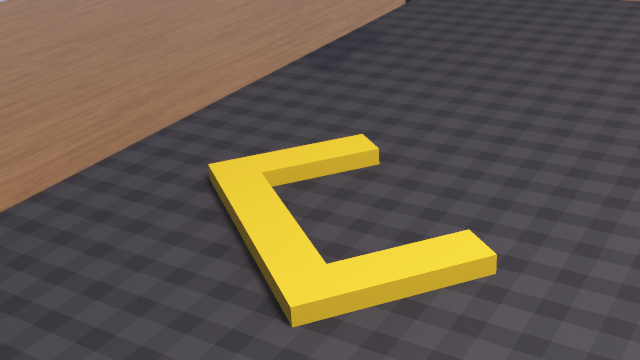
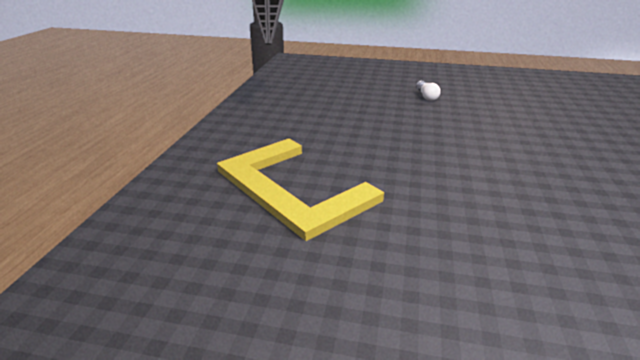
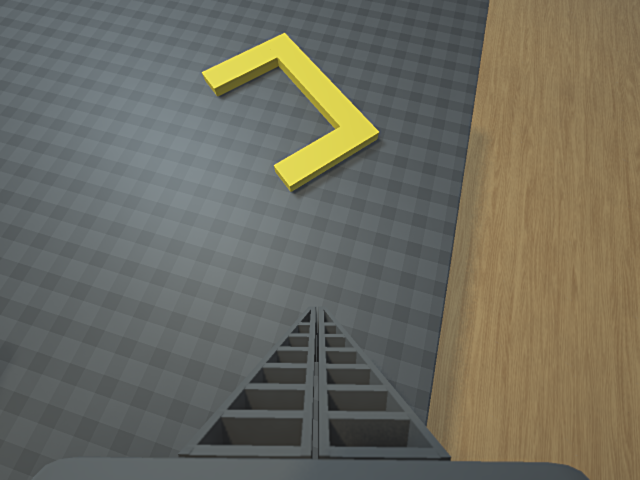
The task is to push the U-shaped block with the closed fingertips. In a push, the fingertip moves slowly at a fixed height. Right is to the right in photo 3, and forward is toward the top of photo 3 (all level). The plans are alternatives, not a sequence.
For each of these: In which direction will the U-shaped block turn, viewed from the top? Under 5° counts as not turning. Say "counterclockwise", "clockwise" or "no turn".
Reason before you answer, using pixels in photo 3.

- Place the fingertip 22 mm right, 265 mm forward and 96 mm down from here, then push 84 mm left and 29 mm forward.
Center of mass: [298, 99]
Path: [338, 71] to [261, 50]
Looking along the push, its line passes 50 mm right of the center of mass.
Pushing on the right turns it counterclockwise.
Answer: counterclockwise

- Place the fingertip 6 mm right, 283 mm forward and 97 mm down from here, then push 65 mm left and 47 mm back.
Center of mass: [298, 99]
Path: [323, 58] to [260, 91]
Looking along the push, its line passes 32 mm right of the center of mass.
Pushing on the right turns it counterclockwise.
Answer: counterclockwise

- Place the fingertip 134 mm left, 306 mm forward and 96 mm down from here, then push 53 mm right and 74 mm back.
Center of mass: [298, 99]
Path: [197, 42] to [239, 94]
Looking along the push, its line passes 46 mm right of the center of mass.
Pushing on the right turns it counterclockwise.
Answer: counterclockwise

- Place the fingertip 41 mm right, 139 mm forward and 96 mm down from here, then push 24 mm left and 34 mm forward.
Center of mass: [298, 99]
Path: [362, 172] to [335, 142]
Looking along the push, its line passes 1 mm left of the center of mass.
That leaves almost no lever to turn it.
Answer: no turn

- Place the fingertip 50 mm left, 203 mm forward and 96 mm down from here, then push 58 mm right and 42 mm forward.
Center of mass: [298, 99]
Path: [267, 116] to [325, 85]
Looking along the push, its line passes 1 mm right of the center of mass.
That leaves almost no lever to turn it.
Answer: no turn

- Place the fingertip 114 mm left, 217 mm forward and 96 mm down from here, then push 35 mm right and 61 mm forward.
Center of mass: [298, 99]
Path: [204, 105] to [245, 61]
Looking along the push, its line passes 77 mm left of the center of mass.
Pushing on the left turns it clockwise.
Answer: clockwise

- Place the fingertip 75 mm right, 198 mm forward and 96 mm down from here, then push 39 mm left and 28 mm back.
Center of mass: [298, 99]
Path: [393, 121] to [355, 144]
Looking along the push, its line passes 78 mm left of the center of mass.
Pushing on the left turns it clockwise.
Answer: clockwise

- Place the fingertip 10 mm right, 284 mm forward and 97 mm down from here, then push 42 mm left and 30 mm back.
Center of mass: [298, 99]
Path: [327, 58] to [288, 78]
Looking along the push, its line passes 30 mm right of the center of mass.
Pushing on the right turns it counterclockwise.
Answer: counterclockwise
